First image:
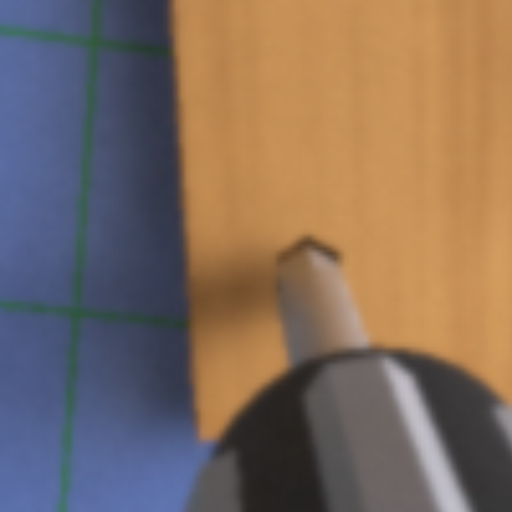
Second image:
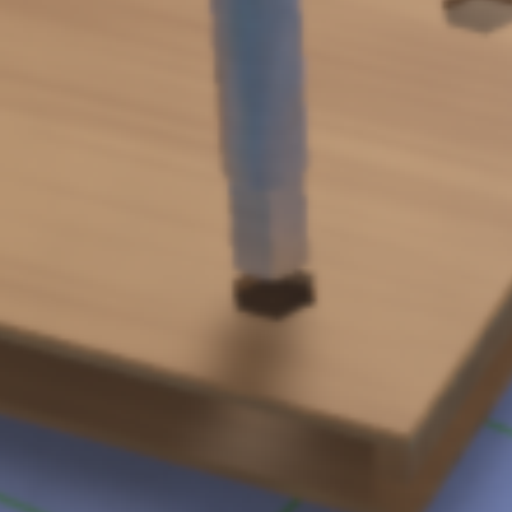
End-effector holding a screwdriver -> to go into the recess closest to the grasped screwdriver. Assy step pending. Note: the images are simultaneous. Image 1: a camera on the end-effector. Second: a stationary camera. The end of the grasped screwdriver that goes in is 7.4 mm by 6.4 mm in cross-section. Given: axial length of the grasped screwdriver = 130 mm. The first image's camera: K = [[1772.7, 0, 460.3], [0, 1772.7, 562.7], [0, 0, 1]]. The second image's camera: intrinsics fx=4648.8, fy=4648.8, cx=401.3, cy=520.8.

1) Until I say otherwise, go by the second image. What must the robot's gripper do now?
It's lined up and straight, so push it straight in.
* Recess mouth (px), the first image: (308, 272)
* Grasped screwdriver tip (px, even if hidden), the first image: (308, 281)
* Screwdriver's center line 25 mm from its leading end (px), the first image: (325, 342)
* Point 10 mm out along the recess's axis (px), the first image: (314, 294)
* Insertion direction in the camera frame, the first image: [-0.14, -0.37, 0.92]
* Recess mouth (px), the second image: (274, 291)
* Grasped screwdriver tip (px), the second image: (270, 257)
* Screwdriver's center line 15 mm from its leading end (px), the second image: (262, 116)
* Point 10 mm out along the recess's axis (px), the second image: (268, 199)
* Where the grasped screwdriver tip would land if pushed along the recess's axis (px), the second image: (272, 293)
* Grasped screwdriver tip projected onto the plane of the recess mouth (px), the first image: (306, 272)

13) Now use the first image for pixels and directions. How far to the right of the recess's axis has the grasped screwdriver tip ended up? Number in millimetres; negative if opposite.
-0.3

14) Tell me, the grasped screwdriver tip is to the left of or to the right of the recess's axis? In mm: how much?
0.3 mm left
